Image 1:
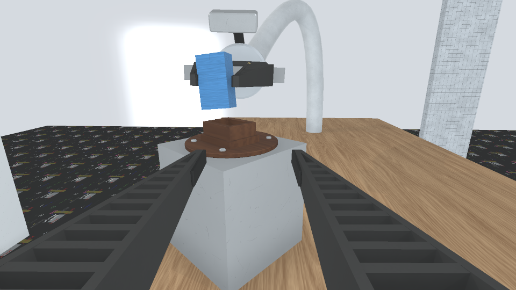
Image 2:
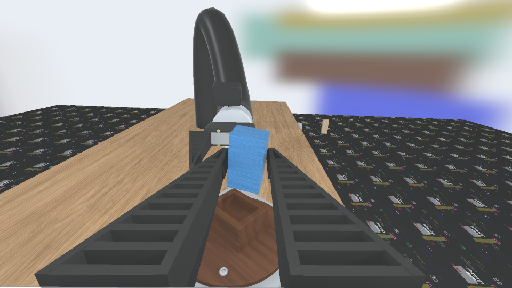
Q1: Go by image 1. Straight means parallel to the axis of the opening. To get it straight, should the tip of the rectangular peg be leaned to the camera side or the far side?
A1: Lean it 6° to the far side.

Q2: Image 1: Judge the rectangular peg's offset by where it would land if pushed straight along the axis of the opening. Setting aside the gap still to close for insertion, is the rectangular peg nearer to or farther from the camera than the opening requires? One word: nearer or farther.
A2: nearer

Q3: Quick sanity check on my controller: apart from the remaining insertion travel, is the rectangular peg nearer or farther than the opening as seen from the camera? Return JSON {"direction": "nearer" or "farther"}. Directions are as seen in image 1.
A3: {"direction": "nearer"}

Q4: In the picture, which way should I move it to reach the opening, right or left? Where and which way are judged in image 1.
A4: right

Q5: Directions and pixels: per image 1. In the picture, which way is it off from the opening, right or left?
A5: left

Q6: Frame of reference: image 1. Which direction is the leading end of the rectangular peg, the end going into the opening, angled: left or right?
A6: right

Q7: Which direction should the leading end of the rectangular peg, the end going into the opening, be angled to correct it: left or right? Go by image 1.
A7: left

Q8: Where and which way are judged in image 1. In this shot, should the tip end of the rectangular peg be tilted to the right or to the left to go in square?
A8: It should be tilted to the left.
